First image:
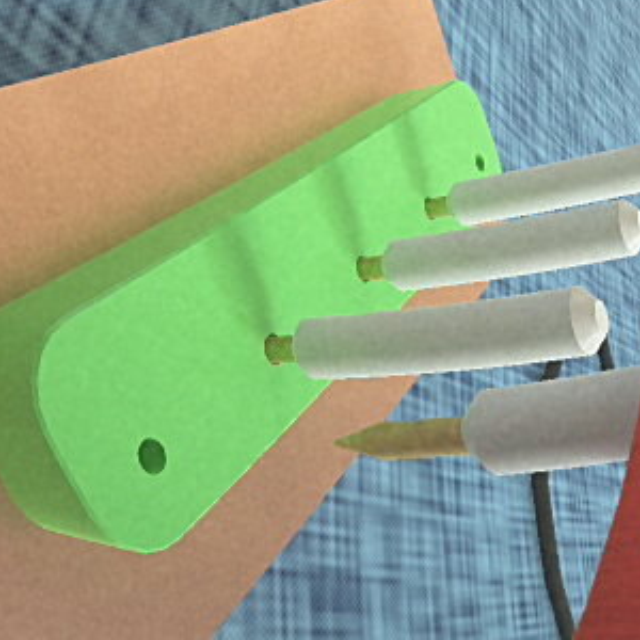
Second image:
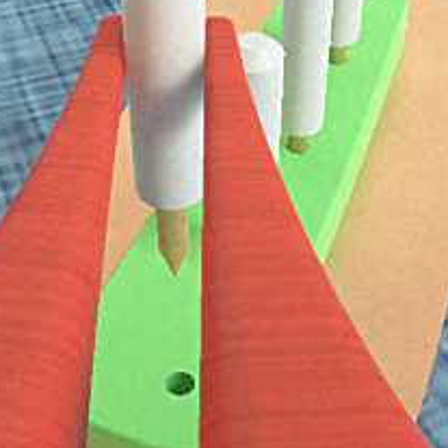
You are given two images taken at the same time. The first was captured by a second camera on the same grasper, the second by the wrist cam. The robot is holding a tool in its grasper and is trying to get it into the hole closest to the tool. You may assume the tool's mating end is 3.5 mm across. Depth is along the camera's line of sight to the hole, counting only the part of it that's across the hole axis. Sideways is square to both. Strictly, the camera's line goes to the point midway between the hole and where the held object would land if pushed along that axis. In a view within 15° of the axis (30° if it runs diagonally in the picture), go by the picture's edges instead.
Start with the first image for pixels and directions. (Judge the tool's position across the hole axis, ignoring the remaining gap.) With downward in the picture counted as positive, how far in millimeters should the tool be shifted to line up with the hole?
+2.5 mm

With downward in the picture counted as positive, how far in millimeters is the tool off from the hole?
-2.5 mm

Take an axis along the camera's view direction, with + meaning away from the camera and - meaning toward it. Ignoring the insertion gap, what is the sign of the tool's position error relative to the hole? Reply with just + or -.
+

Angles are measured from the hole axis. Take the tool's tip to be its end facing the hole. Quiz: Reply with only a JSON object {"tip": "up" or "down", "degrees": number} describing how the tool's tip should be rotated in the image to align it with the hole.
{"tip": "up", "degrees": 2}

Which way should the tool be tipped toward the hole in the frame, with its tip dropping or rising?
rising
